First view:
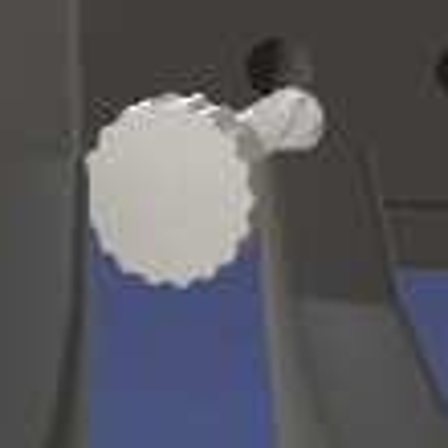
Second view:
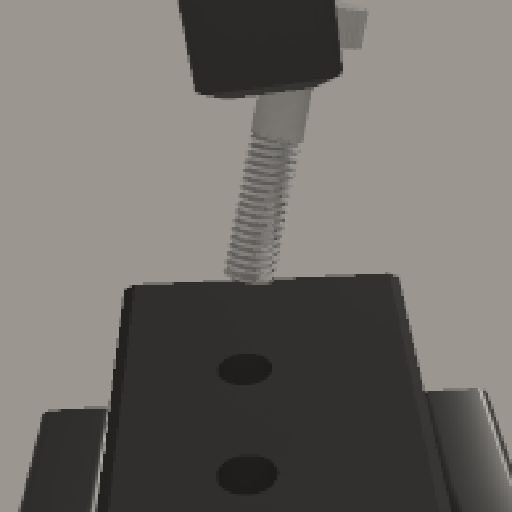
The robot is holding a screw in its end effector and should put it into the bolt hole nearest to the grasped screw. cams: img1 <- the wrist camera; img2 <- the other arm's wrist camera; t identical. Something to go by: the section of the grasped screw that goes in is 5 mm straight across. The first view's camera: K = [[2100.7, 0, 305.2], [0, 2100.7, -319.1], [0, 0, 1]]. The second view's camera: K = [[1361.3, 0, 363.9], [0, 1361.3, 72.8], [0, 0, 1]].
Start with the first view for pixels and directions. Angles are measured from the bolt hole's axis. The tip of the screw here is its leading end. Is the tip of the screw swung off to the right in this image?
Yes.
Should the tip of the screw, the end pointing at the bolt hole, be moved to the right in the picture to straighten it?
No
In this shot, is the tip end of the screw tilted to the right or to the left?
It's tilted to the right.
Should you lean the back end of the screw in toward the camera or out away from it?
away
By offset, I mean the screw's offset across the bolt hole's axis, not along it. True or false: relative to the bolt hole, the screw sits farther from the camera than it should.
False
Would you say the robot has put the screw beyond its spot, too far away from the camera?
No
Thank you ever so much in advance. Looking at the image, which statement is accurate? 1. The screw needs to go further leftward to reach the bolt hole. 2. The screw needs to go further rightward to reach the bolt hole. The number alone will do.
1
